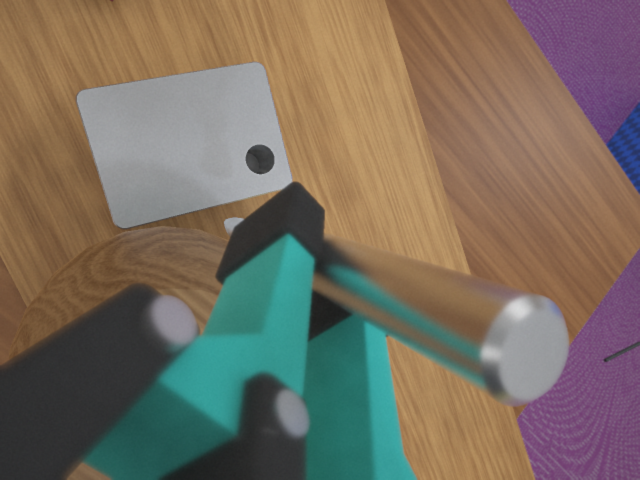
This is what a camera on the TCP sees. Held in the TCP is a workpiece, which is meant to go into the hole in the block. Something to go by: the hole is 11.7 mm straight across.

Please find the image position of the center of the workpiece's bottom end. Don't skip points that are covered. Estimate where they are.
[240, 225]

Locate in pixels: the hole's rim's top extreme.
[260, 144]

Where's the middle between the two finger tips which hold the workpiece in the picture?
[312, 254]

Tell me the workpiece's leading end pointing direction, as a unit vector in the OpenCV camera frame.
[-0.40, -0.13, 0.91]

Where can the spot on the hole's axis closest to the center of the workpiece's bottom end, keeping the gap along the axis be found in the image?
[277, 151]

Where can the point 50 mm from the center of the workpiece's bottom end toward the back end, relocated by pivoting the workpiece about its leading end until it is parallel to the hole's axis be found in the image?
[277, 233]

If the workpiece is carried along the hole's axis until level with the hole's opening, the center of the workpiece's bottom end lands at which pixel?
[228, 223]

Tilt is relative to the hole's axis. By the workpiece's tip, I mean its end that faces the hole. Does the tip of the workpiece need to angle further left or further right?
Further right

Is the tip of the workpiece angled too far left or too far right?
Too far left

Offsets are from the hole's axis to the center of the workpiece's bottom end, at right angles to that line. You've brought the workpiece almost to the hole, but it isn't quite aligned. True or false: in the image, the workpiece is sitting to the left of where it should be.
True

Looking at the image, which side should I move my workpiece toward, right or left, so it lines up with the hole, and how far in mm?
Right, 12.8 mm

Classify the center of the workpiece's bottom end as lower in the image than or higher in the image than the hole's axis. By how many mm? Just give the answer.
Lower, 25.1 mm

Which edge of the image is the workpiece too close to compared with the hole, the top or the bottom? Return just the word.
bottom

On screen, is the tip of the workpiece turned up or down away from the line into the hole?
up
